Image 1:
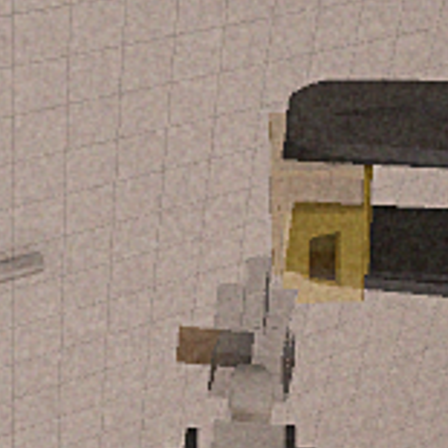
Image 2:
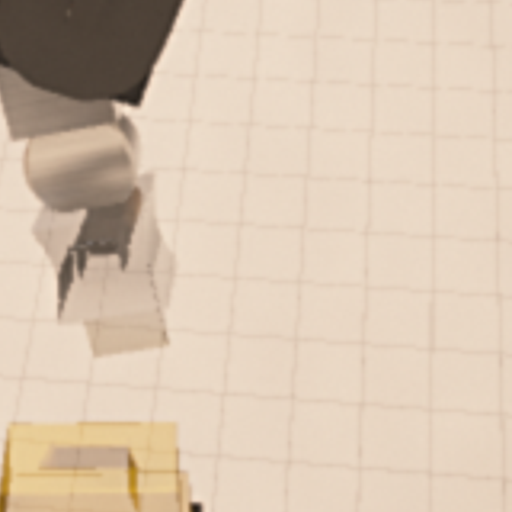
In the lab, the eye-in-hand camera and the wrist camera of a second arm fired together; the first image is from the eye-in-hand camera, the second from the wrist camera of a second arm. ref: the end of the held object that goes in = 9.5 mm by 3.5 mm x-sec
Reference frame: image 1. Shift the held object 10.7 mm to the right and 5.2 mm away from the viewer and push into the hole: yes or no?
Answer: No. Swing the held object's back end 3 degrees to the right and 13 degrees toward the viewer, pivoting on its tip. Roll it 7 degrees anticlockwise, as seen from its back end. Then make that move, and push it straight in.
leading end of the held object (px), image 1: [257, 271]
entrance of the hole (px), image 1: [322, 259]
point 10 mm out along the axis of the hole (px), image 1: [325, 301]
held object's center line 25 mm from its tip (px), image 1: [248, 412]
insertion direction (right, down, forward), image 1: [-0.03, -0.63, 0.77]
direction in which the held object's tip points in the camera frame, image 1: [0.03, -0.79, 0.61]
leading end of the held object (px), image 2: [133, 345]
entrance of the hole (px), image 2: [90, 454]
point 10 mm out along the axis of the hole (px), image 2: [88, 380]
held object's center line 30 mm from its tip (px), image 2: [71, 115]
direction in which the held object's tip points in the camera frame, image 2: [0.23, 0.90, 0.36]
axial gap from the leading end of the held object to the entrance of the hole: 8.2 mm
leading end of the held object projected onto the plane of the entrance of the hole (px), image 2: [134, 402]
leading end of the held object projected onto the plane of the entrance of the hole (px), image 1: [257, 237]
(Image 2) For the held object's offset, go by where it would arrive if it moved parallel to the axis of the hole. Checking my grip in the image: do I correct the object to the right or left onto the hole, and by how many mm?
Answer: Left, 5.4 mm
